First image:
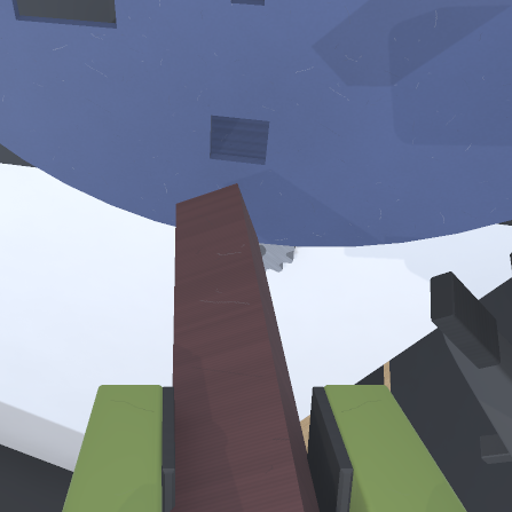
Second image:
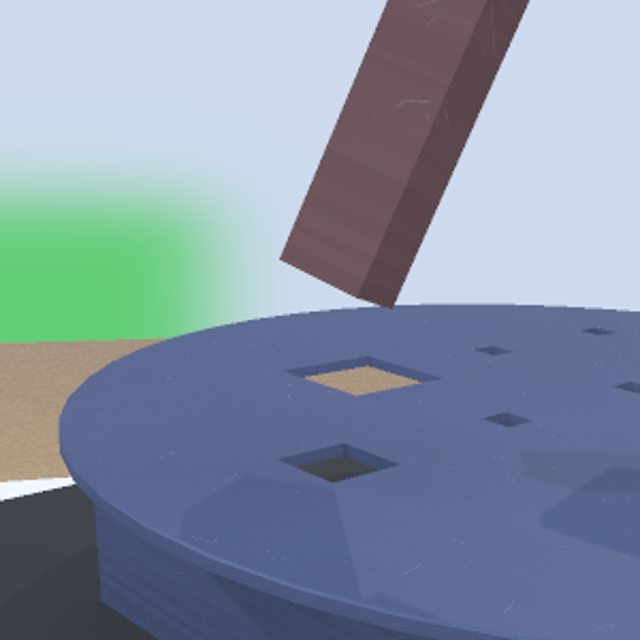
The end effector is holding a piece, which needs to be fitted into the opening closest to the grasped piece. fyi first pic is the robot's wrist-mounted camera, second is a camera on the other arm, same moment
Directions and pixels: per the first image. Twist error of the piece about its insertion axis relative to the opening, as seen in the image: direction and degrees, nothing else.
counterclockwise 22°

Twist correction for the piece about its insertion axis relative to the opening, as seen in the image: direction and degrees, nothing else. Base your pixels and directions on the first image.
clockwise 22°

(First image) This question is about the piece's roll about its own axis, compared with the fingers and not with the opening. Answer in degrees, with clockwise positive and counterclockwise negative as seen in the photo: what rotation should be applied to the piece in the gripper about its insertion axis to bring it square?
+21°

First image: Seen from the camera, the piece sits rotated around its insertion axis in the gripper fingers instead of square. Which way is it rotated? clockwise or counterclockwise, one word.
counterclockwise

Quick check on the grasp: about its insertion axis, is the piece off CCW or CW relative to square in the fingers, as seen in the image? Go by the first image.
CCW

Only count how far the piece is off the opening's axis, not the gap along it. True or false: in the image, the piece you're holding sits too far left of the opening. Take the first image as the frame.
True

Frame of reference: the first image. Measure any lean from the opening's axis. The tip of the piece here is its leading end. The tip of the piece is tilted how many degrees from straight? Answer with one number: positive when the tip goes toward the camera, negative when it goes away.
-22°

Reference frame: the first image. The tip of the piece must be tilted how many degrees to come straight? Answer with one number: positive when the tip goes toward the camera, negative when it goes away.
+22°

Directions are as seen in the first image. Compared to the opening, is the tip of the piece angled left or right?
Left.

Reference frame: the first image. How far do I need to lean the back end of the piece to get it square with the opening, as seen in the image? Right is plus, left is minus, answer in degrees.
-8°
